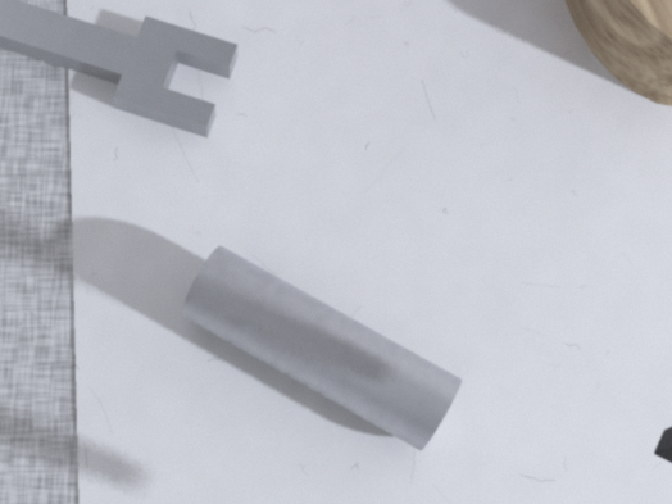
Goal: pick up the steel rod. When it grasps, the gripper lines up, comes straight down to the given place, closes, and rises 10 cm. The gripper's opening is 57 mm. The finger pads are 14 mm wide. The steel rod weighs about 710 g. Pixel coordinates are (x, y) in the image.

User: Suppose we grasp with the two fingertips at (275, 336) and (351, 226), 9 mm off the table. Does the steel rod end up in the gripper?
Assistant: No.
